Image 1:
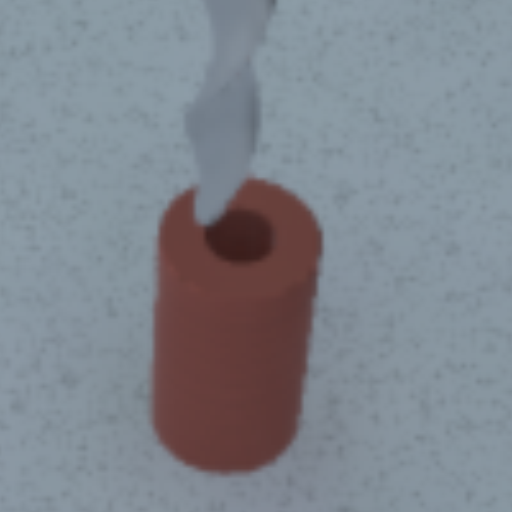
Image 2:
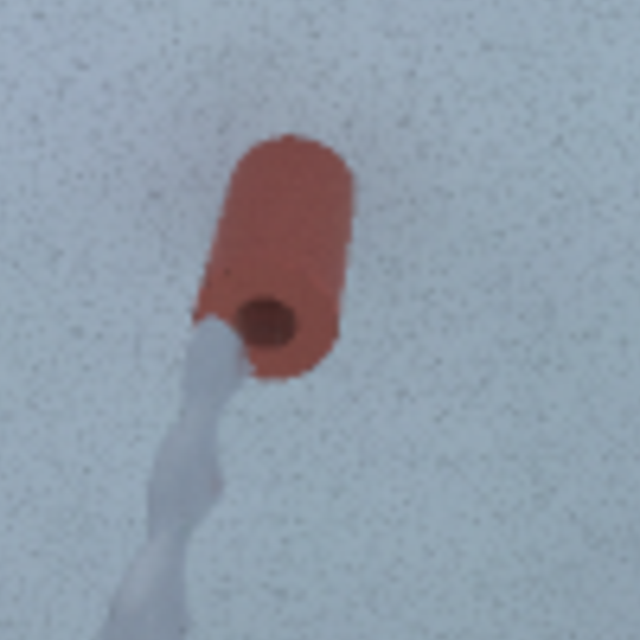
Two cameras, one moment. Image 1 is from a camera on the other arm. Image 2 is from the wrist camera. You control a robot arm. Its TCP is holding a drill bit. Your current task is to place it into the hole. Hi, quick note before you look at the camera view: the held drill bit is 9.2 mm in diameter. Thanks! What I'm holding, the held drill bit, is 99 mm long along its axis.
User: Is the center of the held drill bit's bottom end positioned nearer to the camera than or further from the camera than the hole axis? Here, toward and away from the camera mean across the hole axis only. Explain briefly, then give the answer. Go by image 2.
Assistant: Image 2: leading end at [224, 340], hole at [265, 324]
Image 1: leading end at [213, 198], hole at [240, 235]
Let g be the gap along the axis, d the offset away from image 2's camera, and s the offset to the right in image 2
s ≈ -5.0 mm
In image 2 it looks 3.2 mm out along the axis: 0.58 g + 0.82 d + 0.02 s = 3.2
In image 1 it looks -3.7 mm across the axis (right is positive): 0.83 d - 0.56 s = -3.7
Solving: g = 16.8 mm, d = -7.8 mm
Answer: Nearer
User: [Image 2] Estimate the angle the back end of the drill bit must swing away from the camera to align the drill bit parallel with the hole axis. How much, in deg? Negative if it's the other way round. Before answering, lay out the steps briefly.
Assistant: Leading end at [224, 340]
50 mm back along its center line: [153, 608]
If it were straight, that would be at [159, 598]
The difference has a component of 10.7 px further from the camera
At about 6.17 px/mm, that's 10.7 / 6.17 = 1.7 mm
Its back end leans asin(1.7 / 50) = 2° that way, so its leading end points nearer to the camera
Answer: -2
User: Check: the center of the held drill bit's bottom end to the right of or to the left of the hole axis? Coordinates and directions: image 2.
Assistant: Left
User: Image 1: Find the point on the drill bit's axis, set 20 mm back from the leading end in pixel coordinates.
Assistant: [226, 83]
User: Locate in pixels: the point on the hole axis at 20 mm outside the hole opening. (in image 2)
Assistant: [248, 406]
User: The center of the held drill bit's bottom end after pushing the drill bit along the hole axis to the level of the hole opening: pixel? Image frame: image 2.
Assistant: [241, 273]
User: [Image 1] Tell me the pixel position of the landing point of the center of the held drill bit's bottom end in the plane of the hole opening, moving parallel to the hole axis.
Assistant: [207, 284]
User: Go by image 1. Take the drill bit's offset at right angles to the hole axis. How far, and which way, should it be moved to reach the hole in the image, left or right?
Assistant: 3.8 mm right
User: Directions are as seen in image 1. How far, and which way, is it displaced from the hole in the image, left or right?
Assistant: 3.8 mm left
